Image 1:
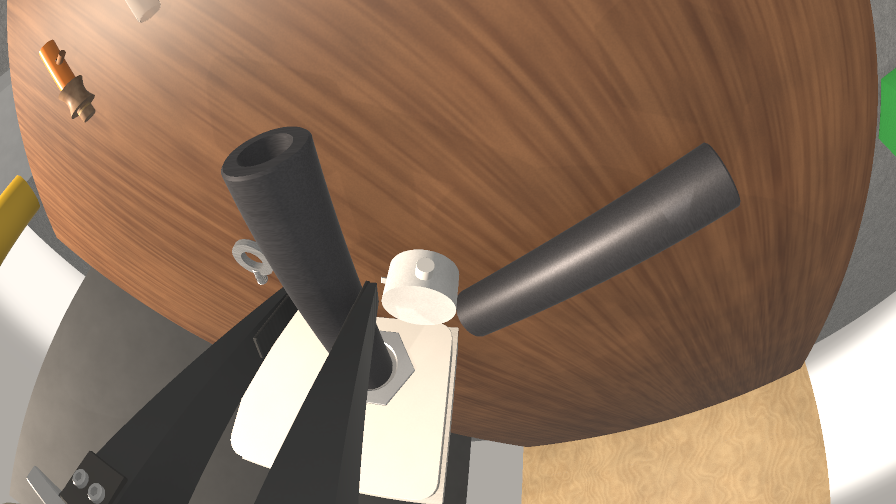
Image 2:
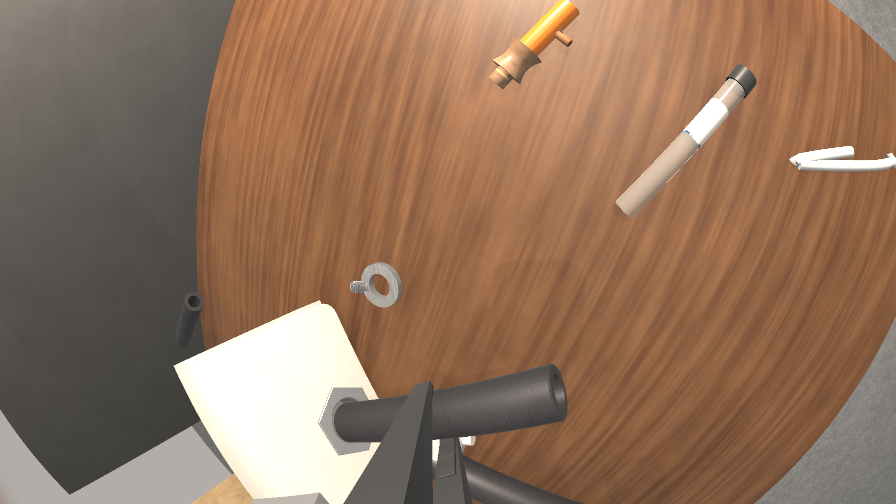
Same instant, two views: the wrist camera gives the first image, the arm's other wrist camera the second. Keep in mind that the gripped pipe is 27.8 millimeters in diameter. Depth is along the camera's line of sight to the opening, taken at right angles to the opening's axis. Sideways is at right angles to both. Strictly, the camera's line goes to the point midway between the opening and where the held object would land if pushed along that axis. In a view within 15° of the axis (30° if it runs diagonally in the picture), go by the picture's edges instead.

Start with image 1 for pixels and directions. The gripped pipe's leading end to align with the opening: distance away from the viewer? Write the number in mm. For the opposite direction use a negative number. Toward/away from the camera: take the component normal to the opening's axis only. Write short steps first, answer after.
Image 1: tip at x=369, y=367, opening at x=369, y=364
Image 2: tip at x=350, y=422, opening at x=351, y=420
Let g be the gap along the axis, d the offset away from image 1's camera, and s the offset to the right in image 1
s ≈ -1.3 mm
In image 1 it looks -1.3 mm out along the axis: 0.42 g + 0.91 d + 0.01 s = -1.3
In image 2 it looks -0.7 mm out along the axis: 0.64 g + 0.2 d + 0.74 s = -0.7
Solving: g = 1.0 mm, d = -1.9 mm
=> 1.9
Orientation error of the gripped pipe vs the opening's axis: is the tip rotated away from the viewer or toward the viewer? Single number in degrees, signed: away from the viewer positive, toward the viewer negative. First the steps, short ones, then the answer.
If it were straight, the gripped pipe would be seen about 24° from end-on
It's seen about 27° from end-on
Its tail end leans 27 - 24 = 3° away from the viewer, so its tip points toward the viewer
=> -3
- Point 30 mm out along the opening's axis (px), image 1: x=357, y=342
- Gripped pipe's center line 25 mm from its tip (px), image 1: x=358, y=348
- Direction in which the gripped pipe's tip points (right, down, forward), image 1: [0.03, 0.68, 0.73]
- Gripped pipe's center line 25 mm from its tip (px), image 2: x=376, y=420
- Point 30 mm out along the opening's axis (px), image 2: x=382, y=420
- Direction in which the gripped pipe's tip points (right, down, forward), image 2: [-0.83, 0.36, 0.43]
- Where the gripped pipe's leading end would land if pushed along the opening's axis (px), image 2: x=349, y=422
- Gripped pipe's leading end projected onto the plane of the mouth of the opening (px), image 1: x=369, y=368
